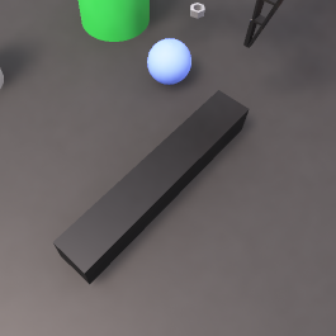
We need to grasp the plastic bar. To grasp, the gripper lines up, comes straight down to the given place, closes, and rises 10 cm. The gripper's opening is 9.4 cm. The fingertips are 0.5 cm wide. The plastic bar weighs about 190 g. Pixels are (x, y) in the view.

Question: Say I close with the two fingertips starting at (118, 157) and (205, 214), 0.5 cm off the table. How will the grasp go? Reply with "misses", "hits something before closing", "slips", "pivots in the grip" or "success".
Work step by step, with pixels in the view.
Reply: Way in: clear.
The fingers overlap it by 2.5 cm from their tips.
Width at the pads: 3.4 cm
Once gripped, the pads press on it about 5° from head-on.
Weight: about 190 g
Center of mass: (160, 178), 0.1 cm horizontally from the middle of where it's gripped
The pads can hold that.
Answer: success
